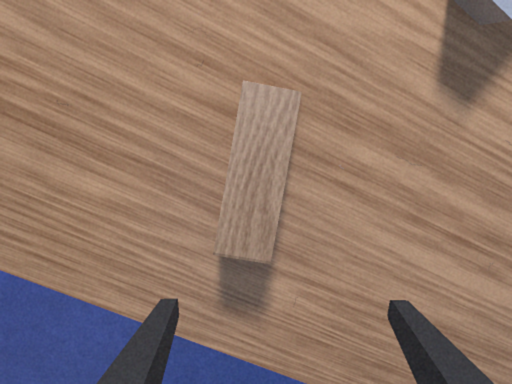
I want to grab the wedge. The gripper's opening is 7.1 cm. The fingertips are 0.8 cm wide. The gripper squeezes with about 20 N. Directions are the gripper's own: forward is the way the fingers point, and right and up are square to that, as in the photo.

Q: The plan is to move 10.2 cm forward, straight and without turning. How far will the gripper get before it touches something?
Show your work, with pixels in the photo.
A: Path of the gripper's tip: [283, 306] to [270, 196]
Height above the table: 13.6 cm to 3.4 cm
Nothing is in the way.
Answer: All the way

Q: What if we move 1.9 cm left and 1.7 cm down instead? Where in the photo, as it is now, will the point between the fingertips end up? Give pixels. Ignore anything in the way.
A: [228, 345]

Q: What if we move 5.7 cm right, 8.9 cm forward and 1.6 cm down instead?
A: [366, 229]

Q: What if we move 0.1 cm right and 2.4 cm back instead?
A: [293, 365]
